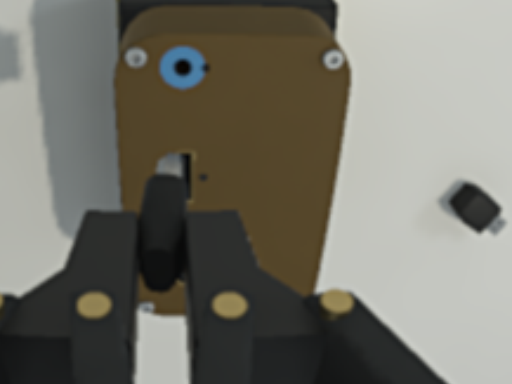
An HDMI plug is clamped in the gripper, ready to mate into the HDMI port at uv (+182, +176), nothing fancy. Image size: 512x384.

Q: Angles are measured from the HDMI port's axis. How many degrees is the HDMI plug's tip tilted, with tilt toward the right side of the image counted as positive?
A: 2°
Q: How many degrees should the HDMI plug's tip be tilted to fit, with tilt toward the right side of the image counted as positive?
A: -2°
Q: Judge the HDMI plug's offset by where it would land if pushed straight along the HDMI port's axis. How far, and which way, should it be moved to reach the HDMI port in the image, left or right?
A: 3 mm right
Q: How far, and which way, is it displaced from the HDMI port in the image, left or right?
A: 3 mm left
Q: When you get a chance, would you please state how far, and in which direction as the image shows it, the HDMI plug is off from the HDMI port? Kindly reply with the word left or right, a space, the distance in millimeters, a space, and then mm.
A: left 3 mm
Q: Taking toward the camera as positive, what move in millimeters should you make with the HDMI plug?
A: -14 mm
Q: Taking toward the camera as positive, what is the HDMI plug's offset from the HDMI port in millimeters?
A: 14 mm
